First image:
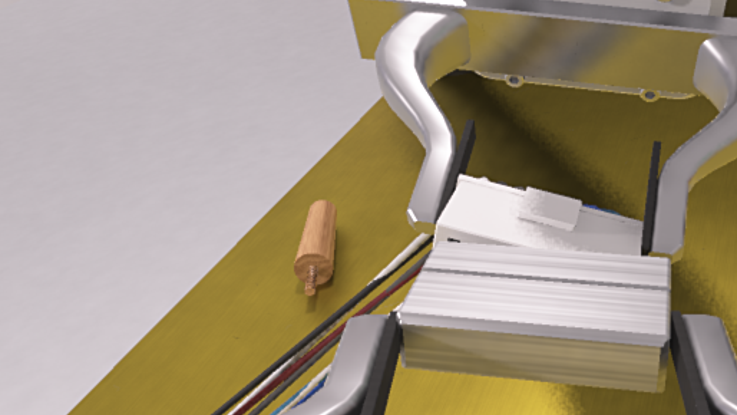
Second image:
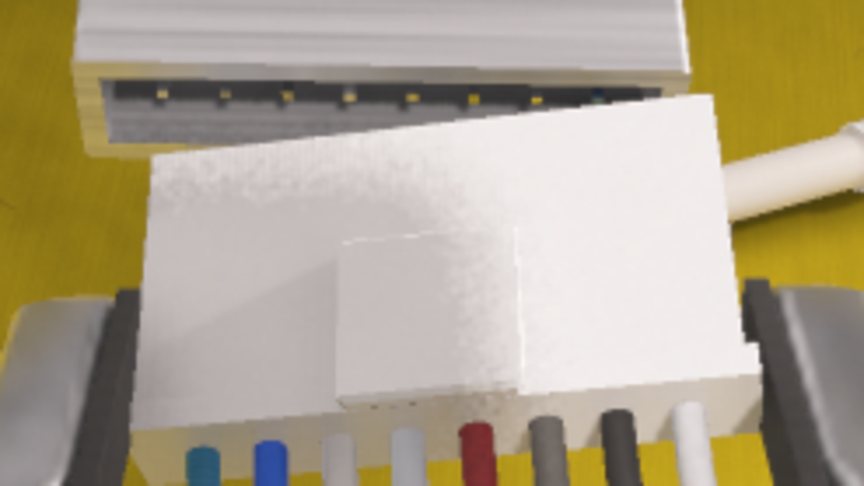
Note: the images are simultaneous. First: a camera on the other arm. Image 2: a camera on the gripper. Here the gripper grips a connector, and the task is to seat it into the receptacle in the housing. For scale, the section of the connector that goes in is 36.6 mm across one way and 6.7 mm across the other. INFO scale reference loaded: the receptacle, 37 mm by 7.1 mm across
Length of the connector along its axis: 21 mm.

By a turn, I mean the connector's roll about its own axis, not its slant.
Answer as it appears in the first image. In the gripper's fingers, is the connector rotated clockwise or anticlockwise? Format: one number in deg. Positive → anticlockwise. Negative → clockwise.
-8
